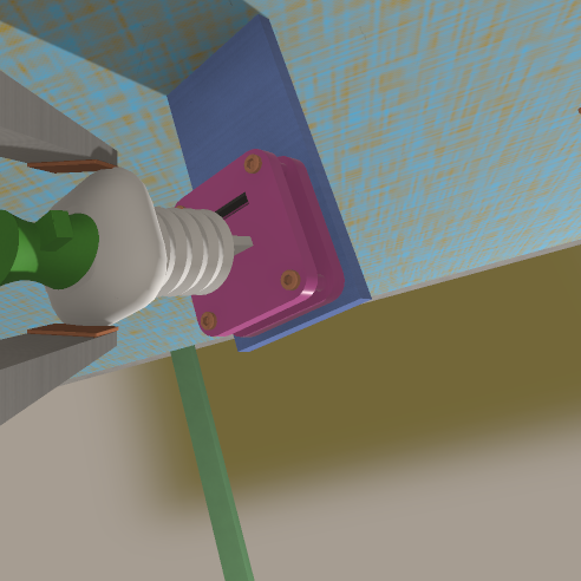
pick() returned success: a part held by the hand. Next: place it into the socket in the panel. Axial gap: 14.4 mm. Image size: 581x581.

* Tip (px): [231, 252]
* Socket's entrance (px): [225, 211]
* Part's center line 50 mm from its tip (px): [98, 252]
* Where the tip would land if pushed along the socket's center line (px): [263, 256]
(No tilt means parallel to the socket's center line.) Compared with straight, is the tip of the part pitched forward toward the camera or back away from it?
The tip is pitched back away from the camera.
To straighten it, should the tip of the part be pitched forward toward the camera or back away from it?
The tip should be pitched forward toward the camera.
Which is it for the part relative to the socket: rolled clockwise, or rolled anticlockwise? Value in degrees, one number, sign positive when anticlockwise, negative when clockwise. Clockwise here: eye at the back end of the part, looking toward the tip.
-2
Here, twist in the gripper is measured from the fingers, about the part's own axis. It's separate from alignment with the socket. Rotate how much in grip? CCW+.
-23°
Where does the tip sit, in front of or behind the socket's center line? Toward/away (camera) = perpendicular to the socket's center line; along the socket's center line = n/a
In front
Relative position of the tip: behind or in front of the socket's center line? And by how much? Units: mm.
In front, 18.2 mm
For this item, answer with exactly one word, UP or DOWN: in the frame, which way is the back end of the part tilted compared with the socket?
DOWN
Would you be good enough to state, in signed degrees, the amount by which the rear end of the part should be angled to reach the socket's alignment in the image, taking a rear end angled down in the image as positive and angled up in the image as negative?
-4°
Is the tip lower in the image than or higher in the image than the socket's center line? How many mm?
Lower, 12.3 mm
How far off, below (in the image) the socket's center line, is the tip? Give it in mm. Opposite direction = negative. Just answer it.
+12.3
